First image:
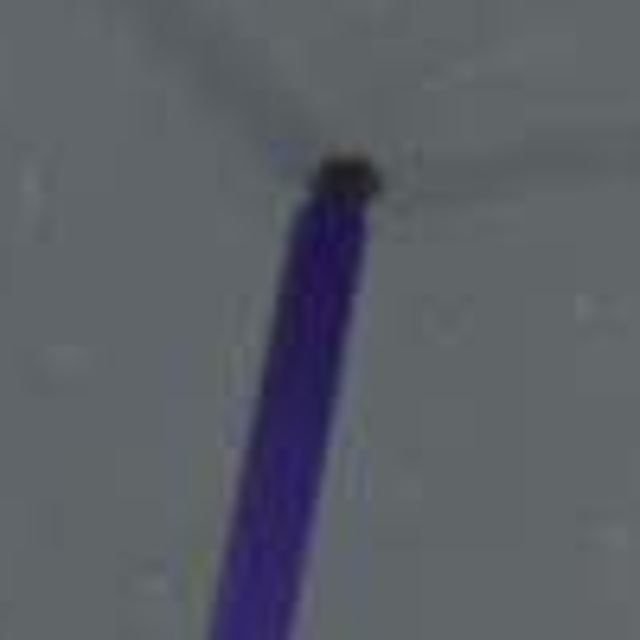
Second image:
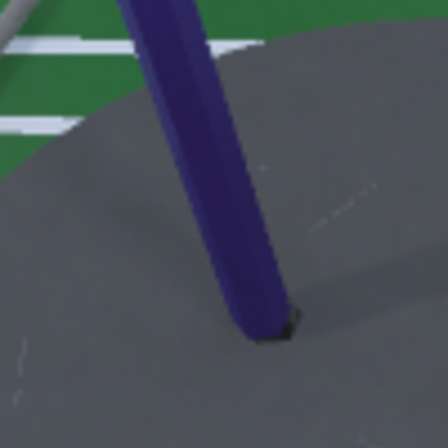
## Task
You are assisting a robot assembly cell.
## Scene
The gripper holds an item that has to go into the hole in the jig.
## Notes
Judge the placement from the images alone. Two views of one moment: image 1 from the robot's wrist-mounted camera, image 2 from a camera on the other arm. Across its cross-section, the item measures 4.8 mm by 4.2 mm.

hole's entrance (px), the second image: [270, 317]
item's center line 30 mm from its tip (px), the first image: [255, 604]
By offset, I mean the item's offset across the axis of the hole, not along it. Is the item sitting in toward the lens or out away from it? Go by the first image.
out
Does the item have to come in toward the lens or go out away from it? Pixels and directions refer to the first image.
in
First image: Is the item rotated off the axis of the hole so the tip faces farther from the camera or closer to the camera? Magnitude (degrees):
closer, 1°
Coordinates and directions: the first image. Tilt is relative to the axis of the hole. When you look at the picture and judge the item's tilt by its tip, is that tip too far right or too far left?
The tip is too far right.
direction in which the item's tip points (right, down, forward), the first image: [0.19, -0.87, 0.46]
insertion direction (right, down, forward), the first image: [0.07, -0.86, 0.50]
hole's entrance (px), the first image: [345, 185]
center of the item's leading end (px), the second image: [262, 316]
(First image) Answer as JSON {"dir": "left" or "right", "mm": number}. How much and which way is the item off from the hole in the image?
{"dir": "left", "mm": 0.8}
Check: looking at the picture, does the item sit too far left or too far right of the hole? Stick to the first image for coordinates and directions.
Too far left
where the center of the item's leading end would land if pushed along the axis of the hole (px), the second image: [263, 328]
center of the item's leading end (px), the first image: [332, 216]
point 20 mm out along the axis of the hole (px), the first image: [340, 430]
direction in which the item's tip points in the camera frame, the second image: [0.15, 0.65, 0.74]
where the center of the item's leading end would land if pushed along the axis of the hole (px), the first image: [332, 195]
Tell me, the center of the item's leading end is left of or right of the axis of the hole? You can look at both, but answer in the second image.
left
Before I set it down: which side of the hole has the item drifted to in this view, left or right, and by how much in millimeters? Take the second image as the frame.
Left, 0.7 millimeters
